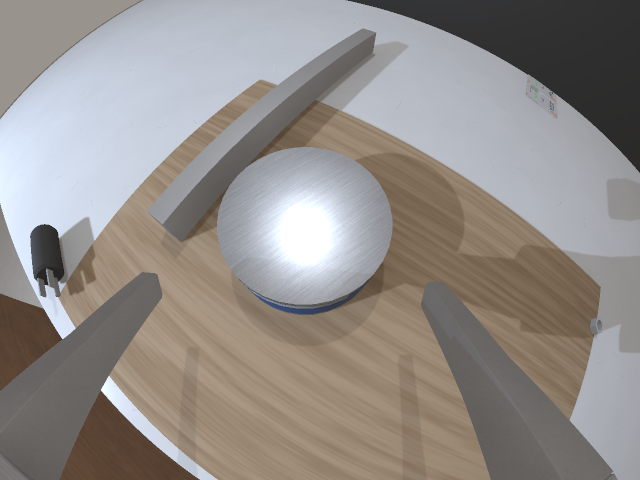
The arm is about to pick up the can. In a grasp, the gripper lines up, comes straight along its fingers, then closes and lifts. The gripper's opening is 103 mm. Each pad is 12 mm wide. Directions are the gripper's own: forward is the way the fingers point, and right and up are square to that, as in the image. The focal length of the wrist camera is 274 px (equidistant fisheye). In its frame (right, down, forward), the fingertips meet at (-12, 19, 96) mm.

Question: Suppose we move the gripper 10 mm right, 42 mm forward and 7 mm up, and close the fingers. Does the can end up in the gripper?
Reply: Yes.

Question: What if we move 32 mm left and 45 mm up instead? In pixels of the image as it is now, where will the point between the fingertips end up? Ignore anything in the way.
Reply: (185, 166)

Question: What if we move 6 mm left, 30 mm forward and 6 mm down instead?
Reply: (279, 268)

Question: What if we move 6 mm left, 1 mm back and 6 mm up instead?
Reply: (268, 280)

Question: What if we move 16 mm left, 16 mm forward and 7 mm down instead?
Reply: (254, 284)

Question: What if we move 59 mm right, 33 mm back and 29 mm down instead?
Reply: (449, 405)

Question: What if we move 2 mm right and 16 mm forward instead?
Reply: (295, 271)
